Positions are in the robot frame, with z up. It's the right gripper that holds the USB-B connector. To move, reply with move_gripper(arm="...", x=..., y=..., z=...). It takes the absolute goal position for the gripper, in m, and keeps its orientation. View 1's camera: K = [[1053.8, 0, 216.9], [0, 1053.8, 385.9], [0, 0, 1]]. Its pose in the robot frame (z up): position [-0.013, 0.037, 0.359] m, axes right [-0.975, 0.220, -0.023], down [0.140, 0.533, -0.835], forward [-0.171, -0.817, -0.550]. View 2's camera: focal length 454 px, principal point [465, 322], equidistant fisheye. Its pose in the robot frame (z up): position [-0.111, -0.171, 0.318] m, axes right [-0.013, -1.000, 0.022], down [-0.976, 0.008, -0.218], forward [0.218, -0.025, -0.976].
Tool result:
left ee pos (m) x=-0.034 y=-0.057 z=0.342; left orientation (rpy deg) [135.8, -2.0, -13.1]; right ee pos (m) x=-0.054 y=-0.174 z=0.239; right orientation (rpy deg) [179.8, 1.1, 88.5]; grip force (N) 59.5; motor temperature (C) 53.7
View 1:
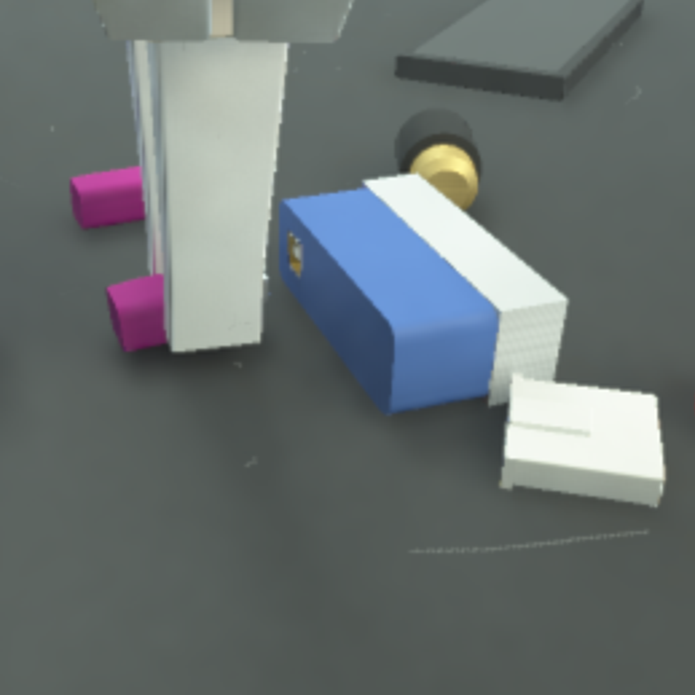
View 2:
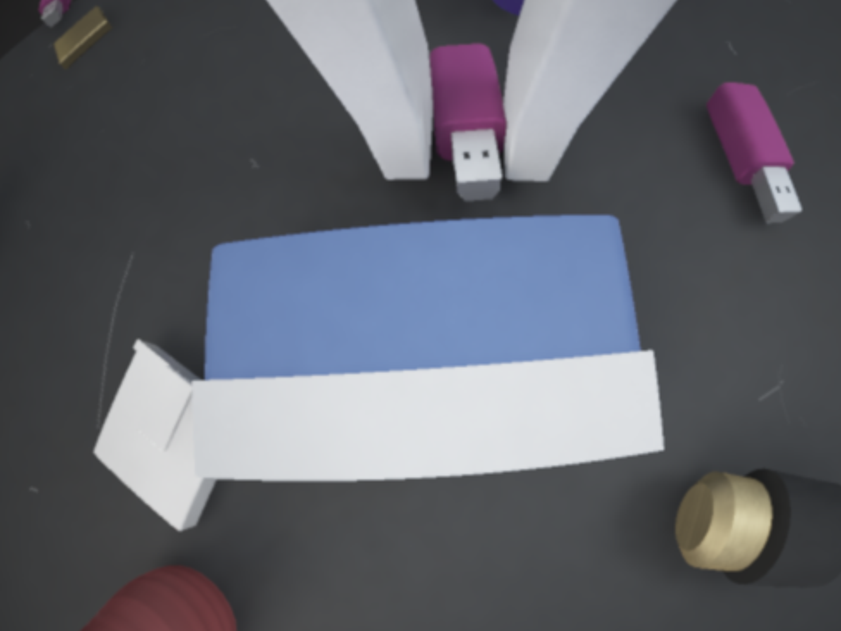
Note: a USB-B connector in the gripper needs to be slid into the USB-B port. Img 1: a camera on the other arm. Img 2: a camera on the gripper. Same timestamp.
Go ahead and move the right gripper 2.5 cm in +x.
move_gripper(arm="right", x=-0.029, y=-0.174, z=0.239)
